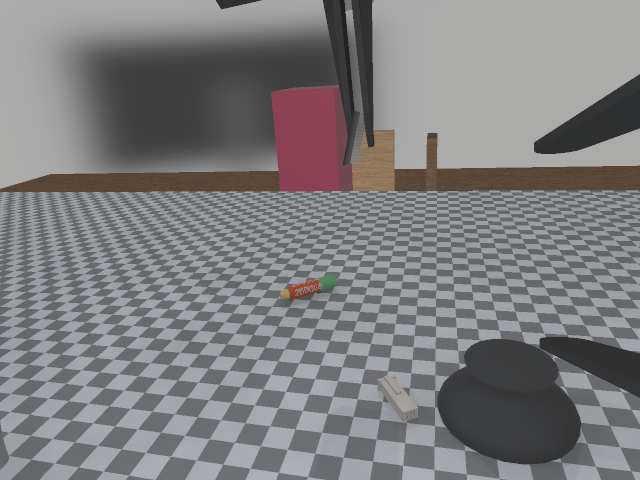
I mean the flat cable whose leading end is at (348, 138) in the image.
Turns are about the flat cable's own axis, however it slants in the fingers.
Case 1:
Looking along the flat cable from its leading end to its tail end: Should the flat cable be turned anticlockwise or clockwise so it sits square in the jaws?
Anticlockwise
